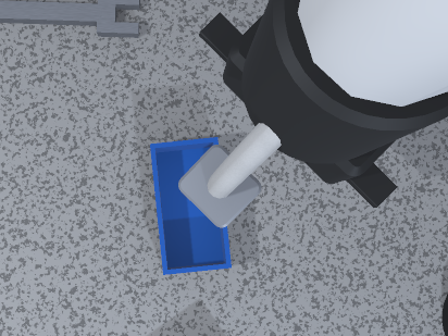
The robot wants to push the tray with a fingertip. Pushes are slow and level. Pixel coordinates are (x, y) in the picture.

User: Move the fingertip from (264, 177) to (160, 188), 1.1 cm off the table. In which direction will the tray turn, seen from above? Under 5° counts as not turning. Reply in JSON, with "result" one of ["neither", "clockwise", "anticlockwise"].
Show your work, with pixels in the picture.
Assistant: In the picture, it goes mostly left.
The center of mass is at (189, 206).
The push's line passes above the center of mass.
Pushing left, above the center of mass, turns it counterclockwise.
Answer: {"result": "anticlockwise"}
